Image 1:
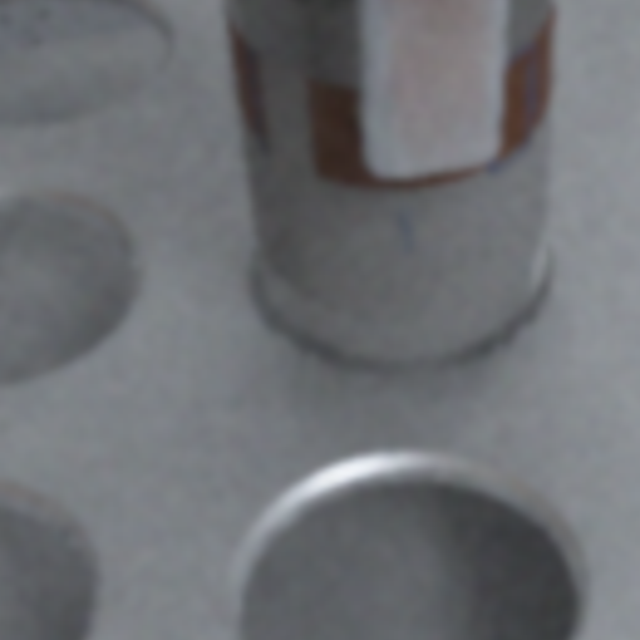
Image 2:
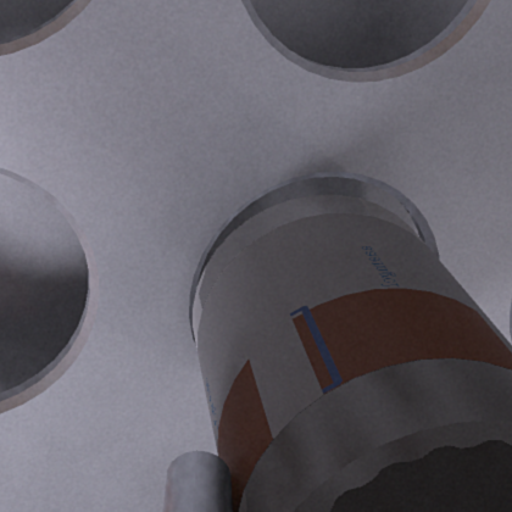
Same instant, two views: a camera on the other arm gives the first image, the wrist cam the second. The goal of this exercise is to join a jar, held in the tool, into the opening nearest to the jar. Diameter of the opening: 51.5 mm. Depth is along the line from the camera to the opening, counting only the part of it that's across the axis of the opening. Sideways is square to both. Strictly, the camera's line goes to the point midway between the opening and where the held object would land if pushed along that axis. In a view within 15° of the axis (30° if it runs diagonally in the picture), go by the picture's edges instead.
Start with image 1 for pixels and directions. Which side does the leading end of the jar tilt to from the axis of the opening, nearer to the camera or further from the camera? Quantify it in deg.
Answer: 6 deg further

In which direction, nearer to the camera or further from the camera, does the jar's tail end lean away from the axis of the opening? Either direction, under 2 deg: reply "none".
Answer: nearer

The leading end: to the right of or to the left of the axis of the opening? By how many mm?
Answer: 0 mm

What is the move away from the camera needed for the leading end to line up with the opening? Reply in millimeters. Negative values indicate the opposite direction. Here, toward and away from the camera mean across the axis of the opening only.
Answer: 2

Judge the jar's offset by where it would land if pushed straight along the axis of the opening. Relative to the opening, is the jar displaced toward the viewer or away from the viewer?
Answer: Toward the viewer

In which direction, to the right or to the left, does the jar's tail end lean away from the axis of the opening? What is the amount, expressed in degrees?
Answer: 0 deg

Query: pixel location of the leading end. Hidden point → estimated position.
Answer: [403, 258]

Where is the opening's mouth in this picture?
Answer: [401, 267]

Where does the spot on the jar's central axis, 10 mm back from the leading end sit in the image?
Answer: [401, 219]

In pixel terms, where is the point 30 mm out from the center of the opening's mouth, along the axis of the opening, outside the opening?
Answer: [394, 133]

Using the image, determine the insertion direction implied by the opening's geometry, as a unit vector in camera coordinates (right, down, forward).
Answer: [-0.03, 0.73, 0.68]

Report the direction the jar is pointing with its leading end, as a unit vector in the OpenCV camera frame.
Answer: [-0.04, 0.66, 0.75]

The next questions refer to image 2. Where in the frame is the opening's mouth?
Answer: [318, 296]

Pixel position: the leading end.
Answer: [314, 306]

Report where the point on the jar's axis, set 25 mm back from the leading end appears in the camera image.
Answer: [347, 373]

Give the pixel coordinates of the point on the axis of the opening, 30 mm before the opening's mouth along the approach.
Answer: [374, 373]

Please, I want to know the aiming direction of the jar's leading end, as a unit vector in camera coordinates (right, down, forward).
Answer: [-0.12, -0.34, 0.93]

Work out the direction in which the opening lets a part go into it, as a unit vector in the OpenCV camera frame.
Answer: [-0.22, -0.34, 0.91]

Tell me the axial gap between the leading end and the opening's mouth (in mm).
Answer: 4

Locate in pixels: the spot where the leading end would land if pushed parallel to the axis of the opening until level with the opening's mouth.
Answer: [308, 298]

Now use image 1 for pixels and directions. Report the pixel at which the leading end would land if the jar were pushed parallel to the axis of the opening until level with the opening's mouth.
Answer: [404, 275]
